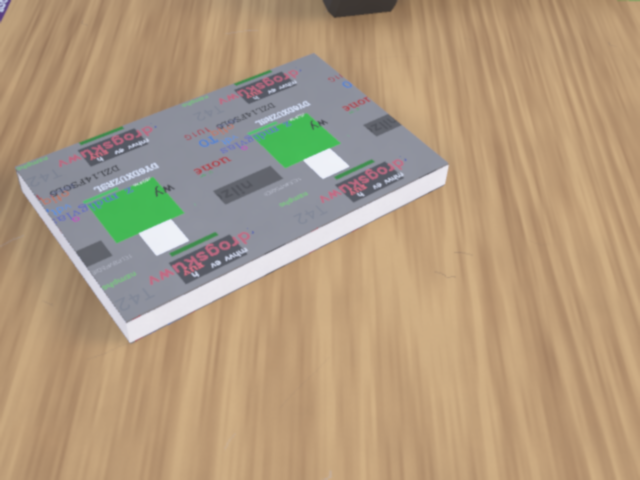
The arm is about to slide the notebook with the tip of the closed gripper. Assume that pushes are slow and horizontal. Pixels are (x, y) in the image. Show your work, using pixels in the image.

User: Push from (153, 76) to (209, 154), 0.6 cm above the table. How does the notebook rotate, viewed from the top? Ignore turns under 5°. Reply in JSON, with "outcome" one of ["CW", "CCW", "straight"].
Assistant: Center of mass: (236, 176)
Looking along the push, its line passes 0.3 cm right of the center of mass.
That leaves almost no lever to turn it.
Answer: {"outcome": "straight"}
